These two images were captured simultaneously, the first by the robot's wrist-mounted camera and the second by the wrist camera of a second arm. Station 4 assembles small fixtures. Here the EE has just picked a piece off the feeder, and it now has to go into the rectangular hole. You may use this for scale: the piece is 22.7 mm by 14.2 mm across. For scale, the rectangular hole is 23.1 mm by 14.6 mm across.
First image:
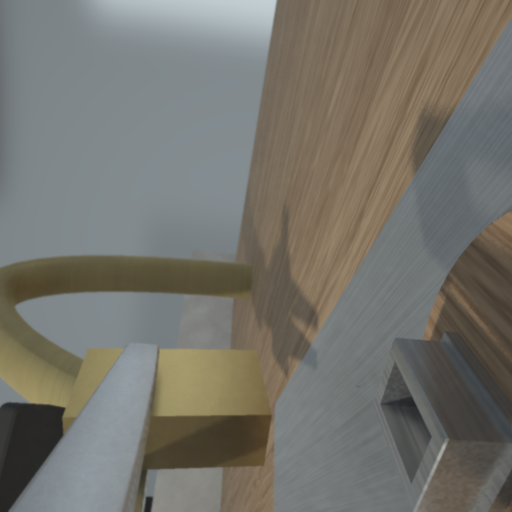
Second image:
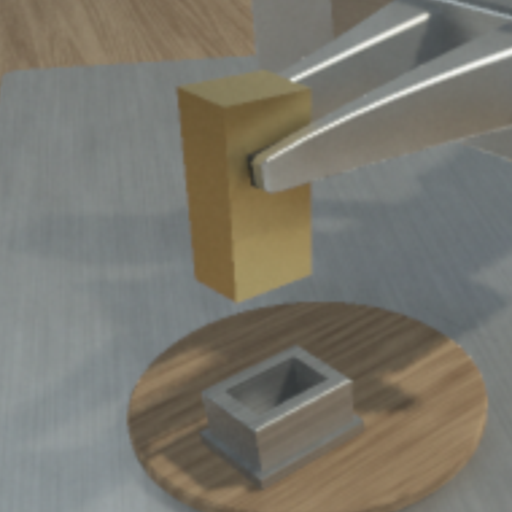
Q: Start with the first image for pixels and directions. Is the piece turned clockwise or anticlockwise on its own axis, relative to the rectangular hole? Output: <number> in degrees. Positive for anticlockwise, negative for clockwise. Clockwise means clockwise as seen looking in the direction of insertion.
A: 4

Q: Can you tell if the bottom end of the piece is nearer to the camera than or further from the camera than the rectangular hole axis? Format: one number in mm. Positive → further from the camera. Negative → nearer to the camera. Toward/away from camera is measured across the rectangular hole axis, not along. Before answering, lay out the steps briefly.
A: The first image: tip at x=260, y=403, rectangular hole at x=402, y=418
The second image: tip at x=254, y=276, rectangular hole at x=277, y=384
Let g be the gap along the axis, d the offset away from the first image's camera, and s the offset downward in the first image
s ≈ -1.0 mm
In the first image it looks 32.0 mm out along the axis: 0.91 g + 0.41 d = 32.0
In the second image it looks 25.1 mm out along the axis: 0.82 g - 0.57 d - 0.11 s = 25.1
Solving: g = 33.3 mm, d = 4.1 mm
Answer: 4.1

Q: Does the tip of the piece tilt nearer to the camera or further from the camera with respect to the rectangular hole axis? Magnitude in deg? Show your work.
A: If it were straight, the piece would be seen about 83° from end-on
It's seen about 79° from end-on
Its back end leans 83 - 79 = 4° nearer to the camera, so its tip points further from the camera
Answer: further, 4°

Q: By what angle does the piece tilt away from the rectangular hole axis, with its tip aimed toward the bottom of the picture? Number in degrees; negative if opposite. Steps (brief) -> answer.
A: Tip at x=260, y=403
30 mm back along its center line: x=129, y=404
If it were straight, that would be at x=131, y=394
The difference has a component of 10.6 px toward the bottom of the picture
At about 4.69 px/mm, that's 10.6 / 4.69 = 2.3 mm
Its back end leans asin(2.3 / 30) = 4° that way, so its tip points toward the top of the picture
Answer: -4
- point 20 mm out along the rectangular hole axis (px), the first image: x=319, y=412
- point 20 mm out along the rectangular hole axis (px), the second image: x=267, y=317
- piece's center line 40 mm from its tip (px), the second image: x=245, y=92
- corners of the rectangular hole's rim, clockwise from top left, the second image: x=223, y=391, x=294, y=356, x=329, y=378, x=258, y=416
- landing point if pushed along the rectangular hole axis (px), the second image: x=271, y=393
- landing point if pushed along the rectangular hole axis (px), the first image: x=395, y=413
